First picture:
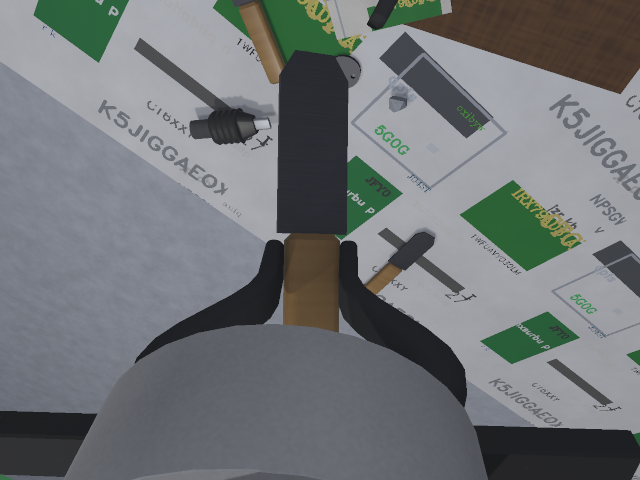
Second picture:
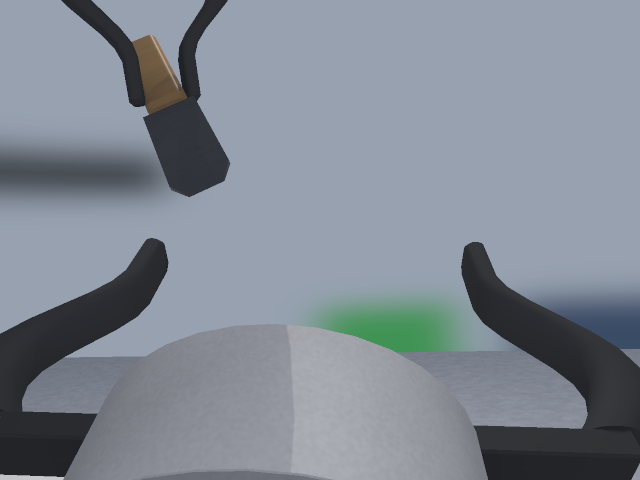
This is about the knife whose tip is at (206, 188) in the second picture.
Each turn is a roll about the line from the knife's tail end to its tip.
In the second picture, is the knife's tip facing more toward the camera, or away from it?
toward
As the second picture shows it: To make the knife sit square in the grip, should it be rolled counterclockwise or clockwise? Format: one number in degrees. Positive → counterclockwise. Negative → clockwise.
-22
